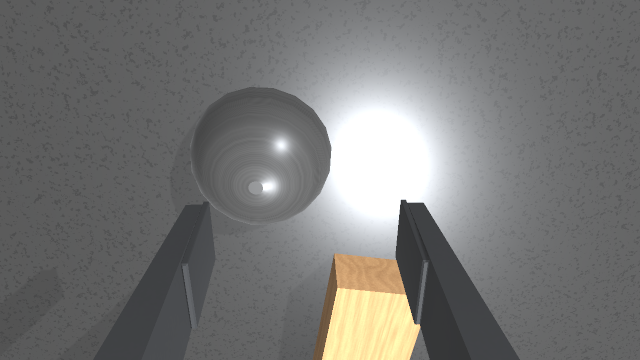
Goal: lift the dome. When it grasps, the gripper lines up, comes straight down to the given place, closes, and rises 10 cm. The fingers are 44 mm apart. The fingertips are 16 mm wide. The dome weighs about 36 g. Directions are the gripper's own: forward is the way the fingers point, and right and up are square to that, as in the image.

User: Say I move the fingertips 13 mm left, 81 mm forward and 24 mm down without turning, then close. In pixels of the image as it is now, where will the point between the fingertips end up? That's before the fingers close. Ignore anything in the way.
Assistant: (272, 169)

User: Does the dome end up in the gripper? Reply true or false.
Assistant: false

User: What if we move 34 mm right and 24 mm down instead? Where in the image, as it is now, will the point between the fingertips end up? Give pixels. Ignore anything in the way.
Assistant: (437, 303)

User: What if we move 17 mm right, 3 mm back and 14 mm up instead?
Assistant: (382, 179)

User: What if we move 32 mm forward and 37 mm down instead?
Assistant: (306, 271)

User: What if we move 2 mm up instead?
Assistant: (307, 223)

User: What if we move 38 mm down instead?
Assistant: (306, 345)

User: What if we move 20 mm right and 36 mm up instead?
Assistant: (403, 82)
